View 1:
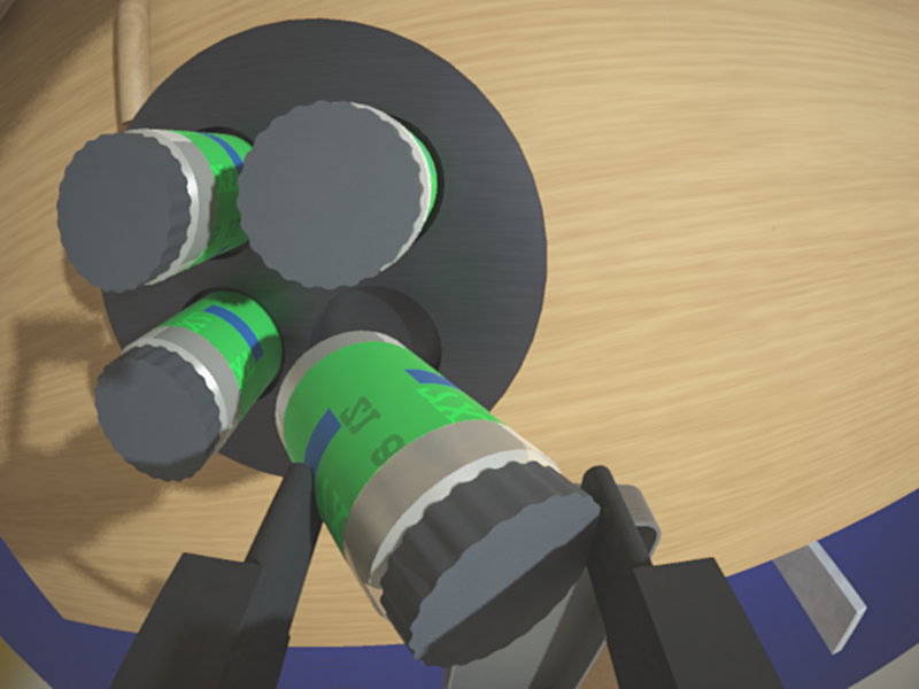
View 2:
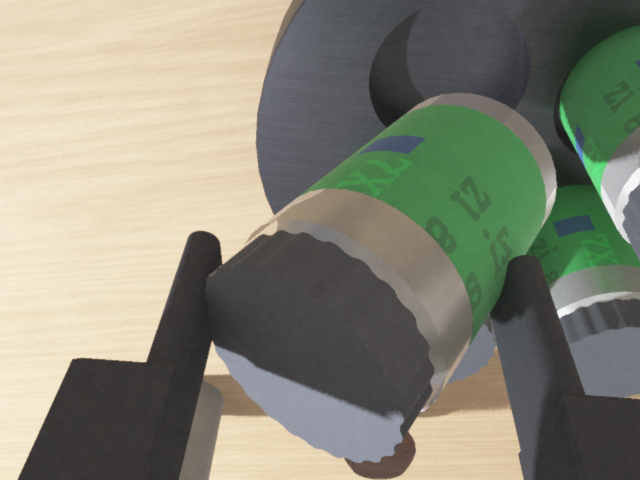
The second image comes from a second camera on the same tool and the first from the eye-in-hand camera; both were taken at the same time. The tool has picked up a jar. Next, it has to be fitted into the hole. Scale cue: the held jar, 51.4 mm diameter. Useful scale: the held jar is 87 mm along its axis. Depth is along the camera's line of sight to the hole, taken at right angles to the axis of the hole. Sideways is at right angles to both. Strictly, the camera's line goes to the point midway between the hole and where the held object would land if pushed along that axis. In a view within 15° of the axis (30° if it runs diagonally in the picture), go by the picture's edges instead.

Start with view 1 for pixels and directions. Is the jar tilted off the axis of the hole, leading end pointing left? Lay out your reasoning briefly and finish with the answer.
Leading end at (350, 403)
50 mm back along its center line: (424, 491)
If it were straight, that would be at (311, 500)
The difference has a component of 103.8 px right
At about 4.09 px/mm, that's 103.8 / 4.09 = 25.4 mm
Its back end leans asin(25.4 / 50) = 31° that way, so its leading end points left
Answer: Yes

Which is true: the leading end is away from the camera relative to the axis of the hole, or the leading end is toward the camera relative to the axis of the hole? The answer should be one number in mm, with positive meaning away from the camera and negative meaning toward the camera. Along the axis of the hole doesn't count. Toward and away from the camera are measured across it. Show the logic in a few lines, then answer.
View 1: leading end at (350, 403), hole at (374, 351)
View 2: leading end at (467, 174), hole at (448, 81)
Let g be the gap along the axis, d the offset away from view 1's camera, and s the offset to the right in view 1
s ≈ -1.2 mm
In view 1 it looks 18.8 mm out along the axis: 0.4 g + 0.91 d + 0.01 s = 18.8
In view 2 it looks 27.7 mm out along the axis: 0.48 g - 0.57 d - 0.66 s = 27.7
Solving: g = 53.0 mm, d = -2.6 mm
Answer: -2.6
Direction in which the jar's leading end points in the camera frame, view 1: [-0.55, -0.35, 0.76]
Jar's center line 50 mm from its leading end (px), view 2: (384, 266)
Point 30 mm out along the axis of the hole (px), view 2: (459, 125)
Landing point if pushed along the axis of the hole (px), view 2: (446, 88)
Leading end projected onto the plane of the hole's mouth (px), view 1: (374, 345)
